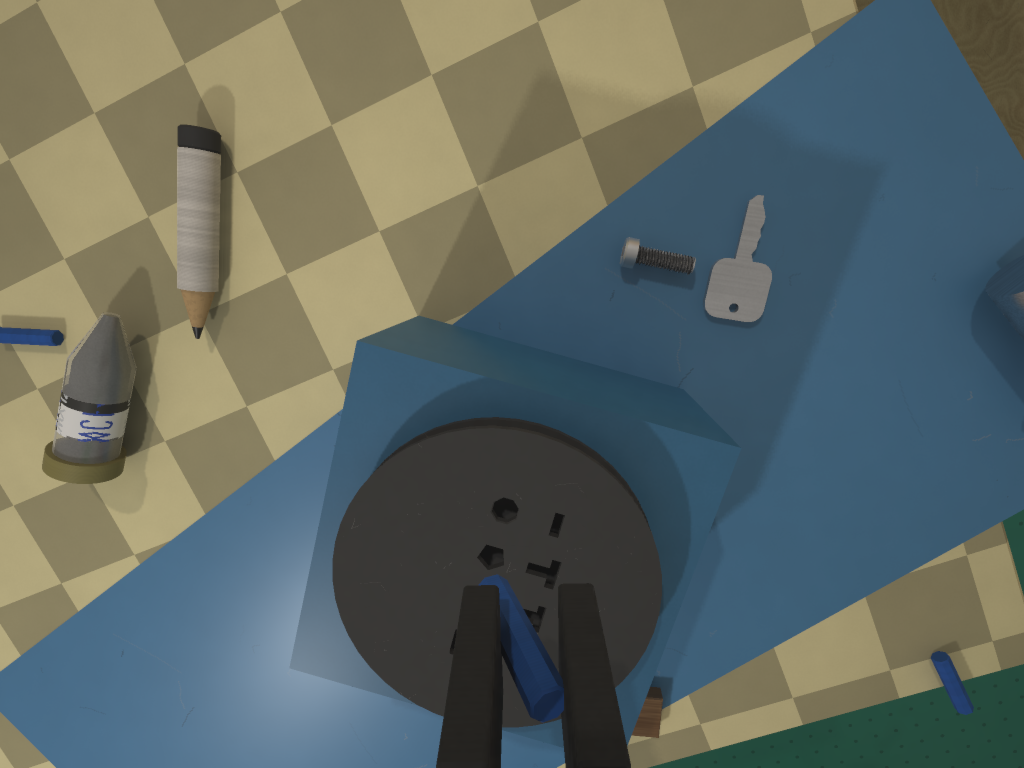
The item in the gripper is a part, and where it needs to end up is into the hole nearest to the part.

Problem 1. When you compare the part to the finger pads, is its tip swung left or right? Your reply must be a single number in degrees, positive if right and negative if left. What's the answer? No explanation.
-21

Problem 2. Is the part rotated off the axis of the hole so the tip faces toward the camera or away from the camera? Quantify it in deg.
2° toward

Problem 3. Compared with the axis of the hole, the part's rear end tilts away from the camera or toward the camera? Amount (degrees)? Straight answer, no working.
2° away

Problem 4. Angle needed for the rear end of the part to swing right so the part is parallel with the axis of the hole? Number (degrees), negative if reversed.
-26

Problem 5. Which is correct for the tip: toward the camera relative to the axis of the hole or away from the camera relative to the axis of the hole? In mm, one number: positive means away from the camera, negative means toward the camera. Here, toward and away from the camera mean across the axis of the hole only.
-4.0

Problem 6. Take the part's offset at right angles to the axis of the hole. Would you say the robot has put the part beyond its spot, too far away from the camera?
No

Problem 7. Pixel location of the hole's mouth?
(505, 510)

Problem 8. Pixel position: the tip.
(491, 588)

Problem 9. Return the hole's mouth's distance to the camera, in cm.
17.7 cm

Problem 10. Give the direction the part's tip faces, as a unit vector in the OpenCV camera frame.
[-0.35, -0.31, 0.88]

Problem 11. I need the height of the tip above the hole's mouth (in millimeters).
48.0

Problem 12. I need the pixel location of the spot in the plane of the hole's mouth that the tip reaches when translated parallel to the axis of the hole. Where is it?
(508, 499)
